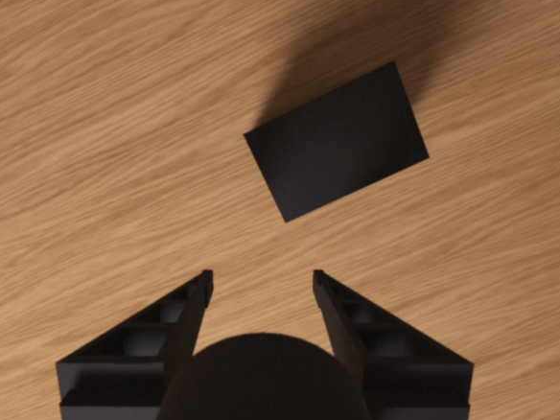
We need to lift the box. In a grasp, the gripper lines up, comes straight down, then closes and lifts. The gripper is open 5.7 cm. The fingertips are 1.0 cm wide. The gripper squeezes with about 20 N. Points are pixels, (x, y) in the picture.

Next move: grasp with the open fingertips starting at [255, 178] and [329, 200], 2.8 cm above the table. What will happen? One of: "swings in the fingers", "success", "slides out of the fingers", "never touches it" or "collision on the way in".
slides out of the fingers
